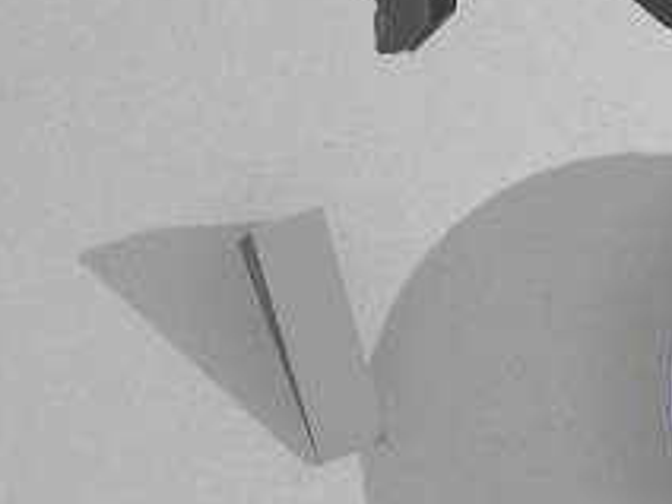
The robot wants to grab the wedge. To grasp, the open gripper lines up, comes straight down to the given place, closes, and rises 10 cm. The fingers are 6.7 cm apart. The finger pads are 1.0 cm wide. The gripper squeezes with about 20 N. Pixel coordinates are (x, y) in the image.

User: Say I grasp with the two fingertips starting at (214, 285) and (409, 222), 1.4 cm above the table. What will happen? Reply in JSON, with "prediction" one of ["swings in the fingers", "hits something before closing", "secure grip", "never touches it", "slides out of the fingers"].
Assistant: {"prediction": "secure grip"}
